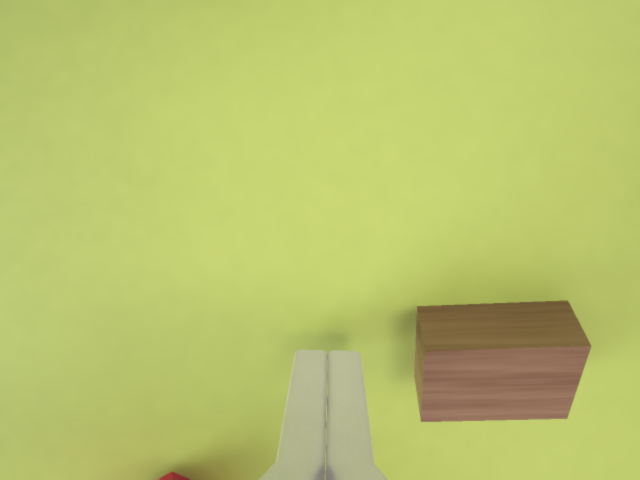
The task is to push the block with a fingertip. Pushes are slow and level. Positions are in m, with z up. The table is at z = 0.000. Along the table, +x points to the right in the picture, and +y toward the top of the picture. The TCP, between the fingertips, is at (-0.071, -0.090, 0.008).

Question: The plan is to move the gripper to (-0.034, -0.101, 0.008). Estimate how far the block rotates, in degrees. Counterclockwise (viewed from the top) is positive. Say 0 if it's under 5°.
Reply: 31
